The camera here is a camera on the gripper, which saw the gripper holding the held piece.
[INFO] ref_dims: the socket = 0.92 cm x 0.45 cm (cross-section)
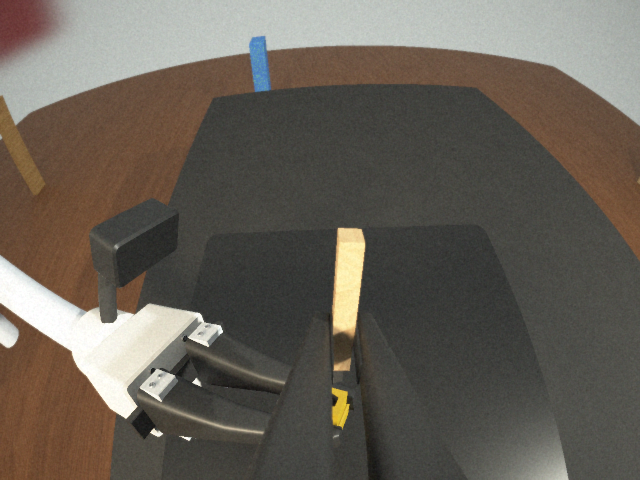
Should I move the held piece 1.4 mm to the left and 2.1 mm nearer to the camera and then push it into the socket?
Not yet. Twist the held piece 20 degrees clockwise, as seen from its back end. Then make that move, and push it straight in.
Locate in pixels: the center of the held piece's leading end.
(337, 376)
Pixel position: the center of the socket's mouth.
(332, 400)
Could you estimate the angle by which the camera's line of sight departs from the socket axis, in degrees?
35 degrees
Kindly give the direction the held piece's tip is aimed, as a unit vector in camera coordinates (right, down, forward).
[-0.04, 0.90, 0.43]
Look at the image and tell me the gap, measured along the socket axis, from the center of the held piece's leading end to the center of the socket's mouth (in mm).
16.6 mm
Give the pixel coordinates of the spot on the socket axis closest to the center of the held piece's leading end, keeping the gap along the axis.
(334, 380)
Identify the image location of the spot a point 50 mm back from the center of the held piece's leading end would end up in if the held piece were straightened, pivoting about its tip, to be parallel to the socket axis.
(344, 288)
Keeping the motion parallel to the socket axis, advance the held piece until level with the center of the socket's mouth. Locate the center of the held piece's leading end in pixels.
(335, 397)
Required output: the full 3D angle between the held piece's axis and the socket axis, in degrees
1 degree
